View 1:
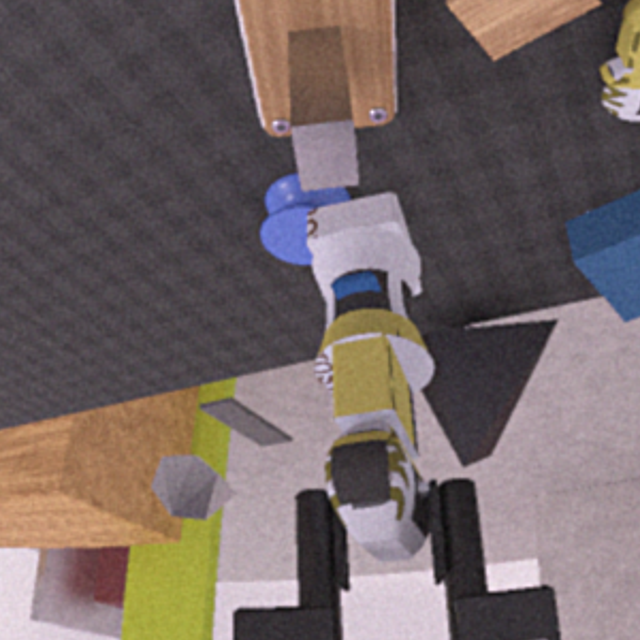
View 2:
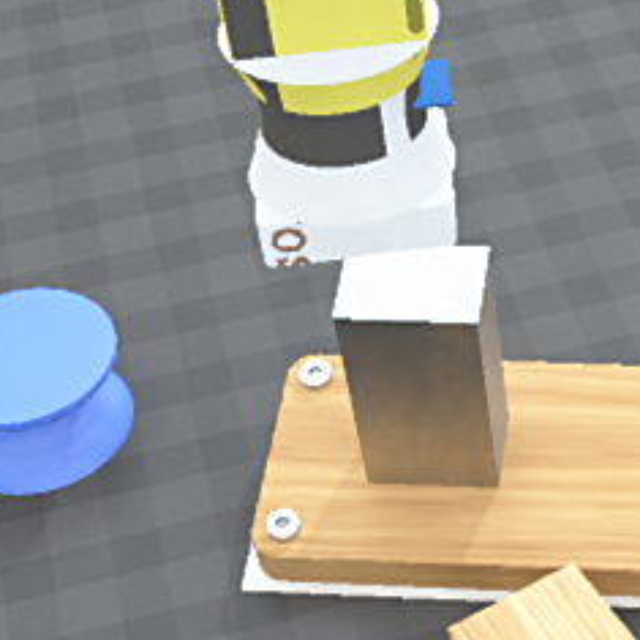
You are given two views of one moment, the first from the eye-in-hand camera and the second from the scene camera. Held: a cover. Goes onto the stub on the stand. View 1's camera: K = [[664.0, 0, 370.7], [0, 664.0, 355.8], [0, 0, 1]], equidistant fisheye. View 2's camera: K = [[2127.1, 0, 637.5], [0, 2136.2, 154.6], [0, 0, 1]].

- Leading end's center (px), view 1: (365, 238)
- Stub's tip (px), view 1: (326, 157)
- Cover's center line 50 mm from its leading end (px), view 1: (379, 435)
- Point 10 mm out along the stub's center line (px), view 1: (328, 184)
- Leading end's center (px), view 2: (359, 208)
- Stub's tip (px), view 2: (411, 282)
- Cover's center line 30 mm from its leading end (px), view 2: (333, 54)
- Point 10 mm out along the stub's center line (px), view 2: (404, 240)
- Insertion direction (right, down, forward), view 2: [0.03, 0.69, 0.72]
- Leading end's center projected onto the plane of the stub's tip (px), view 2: (379, 316)
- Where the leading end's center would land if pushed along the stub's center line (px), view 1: (355, 165)

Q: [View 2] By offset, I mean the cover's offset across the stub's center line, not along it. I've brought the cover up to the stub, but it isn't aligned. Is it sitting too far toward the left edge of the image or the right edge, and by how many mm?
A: The left edge, 5.9 mm

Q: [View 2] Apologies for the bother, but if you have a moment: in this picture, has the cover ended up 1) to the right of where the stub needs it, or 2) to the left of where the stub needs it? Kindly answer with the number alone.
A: 2

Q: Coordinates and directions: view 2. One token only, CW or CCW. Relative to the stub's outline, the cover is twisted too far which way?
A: CCW

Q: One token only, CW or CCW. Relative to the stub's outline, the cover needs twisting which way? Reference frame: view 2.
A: CW

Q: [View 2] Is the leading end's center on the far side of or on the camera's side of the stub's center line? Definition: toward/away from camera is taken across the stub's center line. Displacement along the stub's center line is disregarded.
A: Camera's side

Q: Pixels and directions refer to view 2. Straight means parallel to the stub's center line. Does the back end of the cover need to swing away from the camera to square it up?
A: No

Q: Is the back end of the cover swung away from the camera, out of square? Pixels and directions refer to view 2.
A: Yes

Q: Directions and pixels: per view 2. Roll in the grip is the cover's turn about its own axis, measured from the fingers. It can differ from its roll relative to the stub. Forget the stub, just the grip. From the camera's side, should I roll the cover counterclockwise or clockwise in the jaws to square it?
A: clockwise
